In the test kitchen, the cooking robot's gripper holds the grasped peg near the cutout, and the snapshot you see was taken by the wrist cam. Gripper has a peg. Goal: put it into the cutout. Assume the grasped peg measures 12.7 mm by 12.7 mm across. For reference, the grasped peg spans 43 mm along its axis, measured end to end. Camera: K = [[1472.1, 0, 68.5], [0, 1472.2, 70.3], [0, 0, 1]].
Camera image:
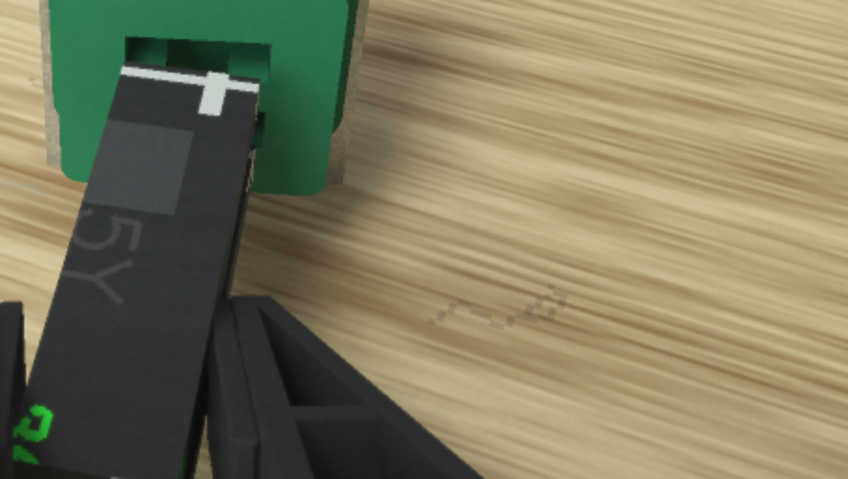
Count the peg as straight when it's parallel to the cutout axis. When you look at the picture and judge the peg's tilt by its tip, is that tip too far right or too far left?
The tip is too far right.
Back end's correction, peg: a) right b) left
a
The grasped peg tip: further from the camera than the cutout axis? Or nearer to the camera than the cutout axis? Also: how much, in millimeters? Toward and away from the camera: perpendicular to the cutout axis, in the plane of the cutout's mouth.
0 mm
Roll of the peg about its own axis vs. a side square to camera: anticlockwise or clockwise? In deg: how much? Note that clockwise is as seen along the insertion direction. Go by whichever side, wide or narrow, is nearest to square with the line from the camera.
anticlockwise, 9°
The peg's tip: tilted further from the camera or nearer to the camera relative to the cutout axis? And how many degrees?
nearer, 1°
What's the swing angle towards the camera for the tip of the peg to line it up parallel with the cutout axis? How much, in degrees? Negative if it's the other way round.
-1
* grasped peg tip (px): (190, 118)
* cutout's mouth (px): (195, 93)
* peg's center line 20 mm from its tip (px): (150, 280)
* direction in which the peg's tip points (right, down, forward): [0.23, -0.67, 0.70]
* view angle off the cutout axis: 43°
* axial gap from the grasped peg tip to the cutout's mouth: 3 mm
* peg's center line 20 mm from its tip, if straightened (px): (179, 280)
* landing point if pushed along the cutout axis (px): (192, 93)
